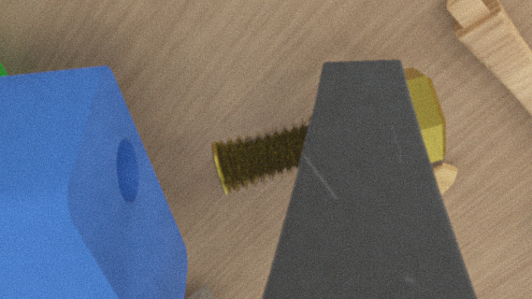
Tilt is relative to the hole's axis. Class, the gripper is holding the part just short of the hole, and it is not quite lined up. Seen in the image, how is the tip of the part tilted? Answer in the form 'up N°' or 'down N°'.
down 9°
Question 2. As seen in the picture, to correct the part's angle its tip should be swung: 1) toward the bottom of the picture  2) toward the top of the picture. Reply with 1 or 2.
2
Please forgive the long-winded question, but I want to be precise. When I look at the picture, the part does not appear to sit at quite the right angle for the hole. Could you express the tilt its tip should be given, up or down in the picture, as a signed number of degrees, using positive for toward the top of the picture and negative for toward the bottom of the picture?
+9°
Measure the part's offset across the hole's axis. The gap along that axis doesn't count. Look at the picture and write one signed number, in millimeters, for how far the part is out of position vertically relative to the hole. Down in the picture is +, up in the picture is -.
+1.6 mm
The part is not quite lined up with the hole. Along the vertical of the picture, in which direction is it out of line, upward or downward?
Downward
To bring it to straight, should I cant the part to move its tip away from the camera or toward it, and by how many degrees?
Tip away from the camera, 5°
